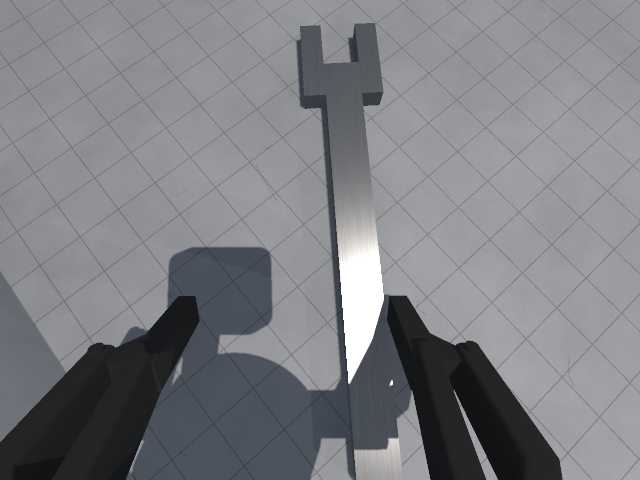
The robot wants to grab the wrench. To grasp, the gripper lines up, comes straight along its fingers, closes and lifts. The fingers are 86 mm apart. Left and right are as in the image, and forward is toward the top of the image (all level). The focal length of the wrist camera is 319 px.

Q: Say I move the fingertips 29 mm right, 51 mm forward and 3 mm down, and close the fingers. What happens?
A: It's held firmly, and lifts cleanly.

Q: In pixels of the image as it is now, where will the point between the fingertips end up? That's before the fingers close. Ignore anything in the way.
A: (353, 203)

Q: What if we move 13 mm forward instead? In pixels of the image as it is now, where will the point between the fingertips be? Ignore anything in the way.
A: (293, 280)

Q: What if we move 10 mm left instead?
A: (271, 308)

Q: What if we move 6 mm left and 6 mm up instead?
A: (279, 307)
